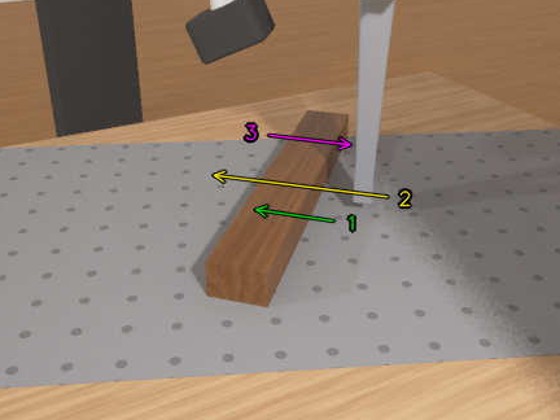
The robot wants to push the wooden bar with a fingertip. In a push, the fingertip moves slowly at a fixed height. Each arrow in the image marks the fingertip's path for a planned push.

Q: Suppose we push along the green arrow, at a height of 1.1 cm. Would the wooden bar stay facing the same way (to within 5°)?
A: No
